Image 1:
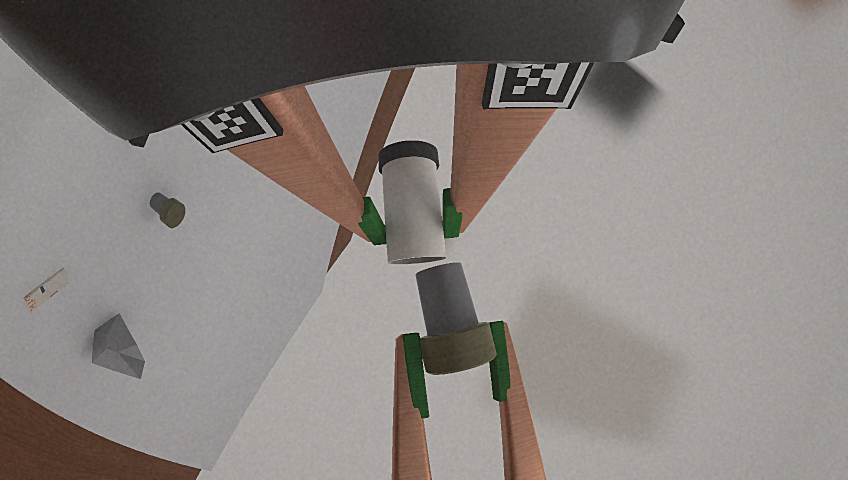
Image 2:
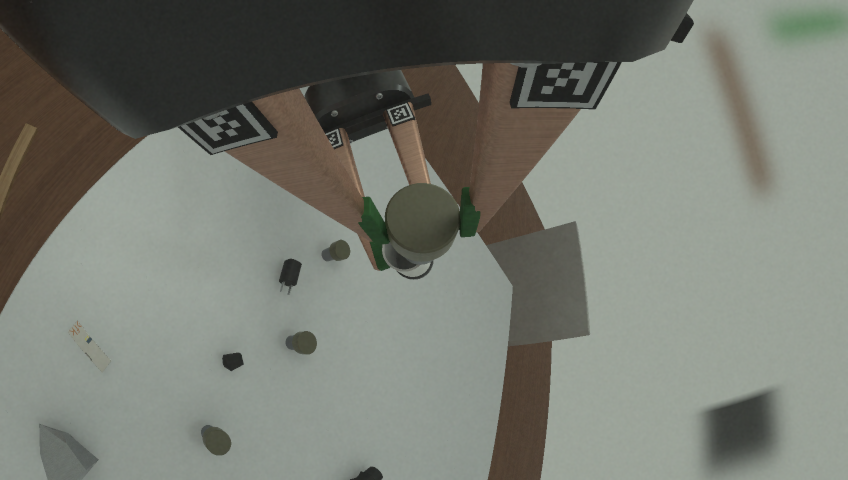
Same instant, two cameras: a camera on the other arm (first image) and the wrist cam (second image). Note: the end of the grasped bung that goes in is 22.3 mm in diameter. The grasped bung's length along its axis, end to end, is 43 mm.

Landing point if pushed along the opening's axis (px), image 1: (437, 259)
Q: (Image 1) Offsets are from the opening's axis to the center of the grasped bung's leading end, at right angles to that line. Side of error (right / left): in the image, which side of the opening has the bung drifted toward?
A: Right
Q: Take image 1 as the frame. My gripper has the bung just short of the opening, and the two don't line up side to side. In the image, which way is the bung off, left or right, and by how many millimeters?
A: Right, 9 mm
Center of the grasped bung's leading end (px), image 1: (438, 269)
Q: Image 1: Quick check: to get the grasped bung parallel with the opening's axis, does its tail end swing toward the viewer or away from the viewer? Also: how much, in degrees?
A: Away, 5°
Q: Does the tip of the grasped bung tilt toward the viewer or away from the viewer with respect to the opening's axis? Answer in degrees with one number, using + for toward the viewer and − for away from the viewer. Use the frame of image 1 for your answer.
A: -5
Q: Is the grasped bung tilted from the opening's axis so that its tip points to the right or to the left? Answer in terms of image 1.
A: Left
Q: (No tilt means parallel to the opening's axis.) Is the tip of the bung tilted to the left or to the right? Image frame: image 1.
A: The tip is tilted to the left.
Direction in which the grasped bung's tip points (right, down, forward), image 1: [-0.23, -0.94, 0.25]
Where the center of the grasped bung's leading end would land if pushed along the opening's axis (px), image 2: (421, 247)
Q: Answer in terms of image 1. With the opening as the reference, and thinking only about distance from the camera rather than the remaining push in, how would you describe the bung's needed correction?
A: Closer to the camera
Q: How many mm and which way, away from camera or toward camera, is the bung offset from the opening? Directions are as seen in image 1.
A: 2 mm away from the camera.
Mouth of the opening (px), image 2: (404, 248)
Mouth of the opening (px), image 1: (416, 260)
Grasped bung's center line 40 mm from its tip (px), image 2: (422, 218)
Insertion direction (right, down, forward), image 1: [-0.09, -0.98, 0.17]
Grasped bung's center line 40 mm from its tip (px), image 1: (459, 358)
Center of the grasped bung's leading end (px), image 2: (420, 245)
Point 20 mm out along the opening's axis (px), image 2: (399, 242)
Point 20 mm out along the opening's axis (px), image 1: (421, 306)
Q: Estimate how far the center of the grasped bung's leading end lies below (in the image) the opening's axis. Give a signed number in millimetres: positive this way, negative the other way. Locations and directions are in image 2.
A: -1
